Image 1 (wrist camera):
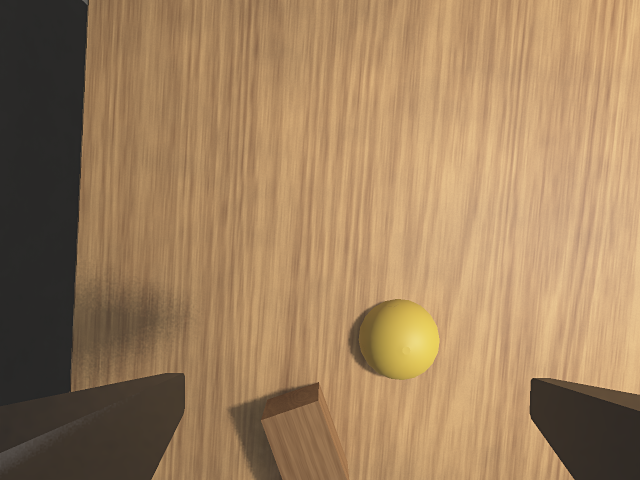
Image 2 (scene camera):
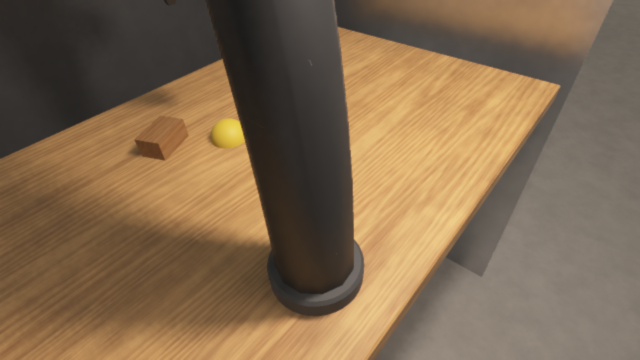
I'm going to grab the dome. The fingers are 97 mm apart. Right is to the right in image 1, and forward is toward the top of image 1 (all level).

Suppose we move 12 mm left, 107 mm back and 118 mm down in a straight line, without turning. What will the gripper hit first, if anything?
Nothing
